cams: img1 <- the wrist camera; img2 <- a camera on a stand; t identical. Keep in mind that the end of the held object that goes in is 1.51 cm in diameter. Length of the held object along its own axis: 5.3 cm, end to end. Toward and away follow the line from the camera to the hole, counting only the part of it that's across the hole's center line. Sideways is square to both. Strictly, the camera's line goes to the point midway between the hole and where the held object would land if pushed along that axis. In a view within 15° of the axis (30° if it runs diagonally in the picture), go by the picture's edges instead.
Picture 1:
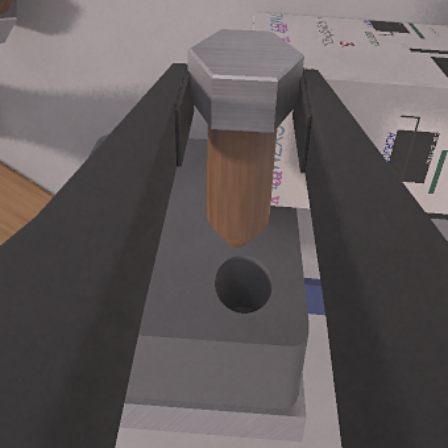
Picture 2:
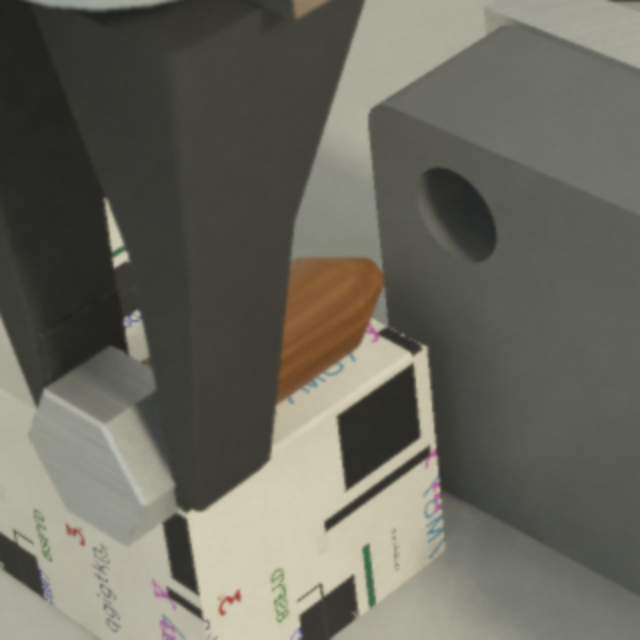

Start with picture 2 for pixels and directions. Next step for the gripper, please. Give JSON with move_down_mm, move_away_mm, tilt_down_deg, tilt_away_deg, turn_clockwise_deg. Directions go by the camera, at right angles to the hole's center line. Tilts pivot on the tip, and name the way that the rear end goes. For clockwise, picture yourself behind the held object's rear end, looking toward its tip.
{"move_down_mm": 0.1, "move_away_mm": 3.3, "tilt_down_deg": 0, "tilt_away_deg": 0, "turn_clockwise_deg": 0}
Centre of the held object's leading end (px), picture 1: (237, 237)
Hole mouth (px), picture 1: (243, 282)
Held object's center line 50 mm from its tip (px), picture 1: (245, 62)
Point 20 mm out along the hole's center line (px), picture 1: (246, 230)
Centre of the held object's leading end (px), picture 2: (370, 273)
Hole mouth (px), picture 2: (456, 215)
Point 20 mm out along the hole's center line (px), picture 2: (361, 280)
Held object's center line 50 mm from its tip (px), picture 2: (99, 459)
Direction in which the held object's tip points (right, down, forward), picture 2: [0.65, -0.43, 0.62]
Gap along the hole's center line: 20.3 mm
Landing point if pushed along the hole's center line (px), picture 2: (466, 207)
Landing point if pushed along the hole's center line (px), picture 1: (234, 290)
